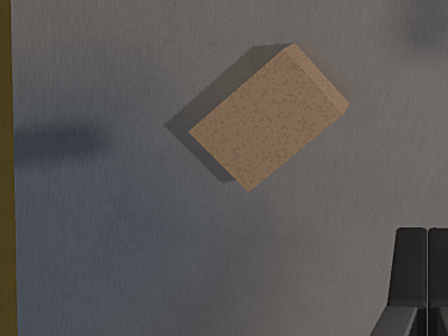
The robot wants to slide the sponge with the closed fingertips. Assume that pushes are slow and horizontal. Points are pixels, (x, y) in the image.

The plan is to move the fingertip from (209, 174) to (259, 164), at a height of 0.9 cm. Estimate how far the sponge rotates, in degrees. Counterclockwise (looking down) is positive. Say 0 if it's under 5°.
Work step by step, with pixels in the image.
In the image, it goes mostly right.
The center of mass is at (271, 117).
The push's line passes below the center of mass.
Pushing right, below the center of mass, turns it counterclockwise.
Answer: 17
